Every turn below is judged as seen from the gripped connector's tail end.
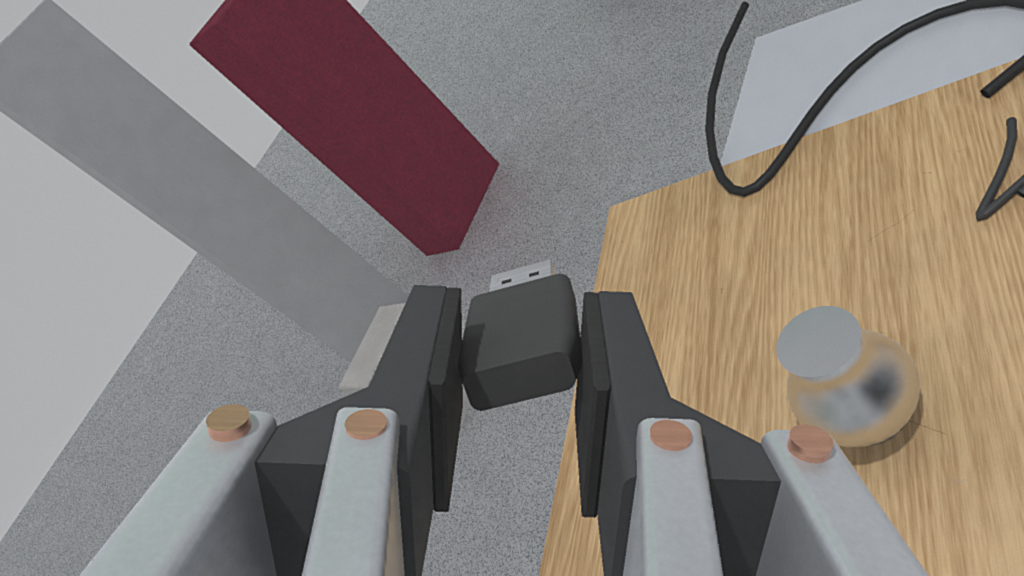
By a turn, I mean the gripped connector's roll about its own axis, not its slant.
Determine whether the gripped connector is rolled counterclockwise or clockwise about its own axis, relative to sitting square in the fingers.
counterclockwise

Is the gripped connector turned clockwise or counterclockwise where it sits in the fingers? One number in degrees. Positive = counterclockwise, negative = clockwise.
18
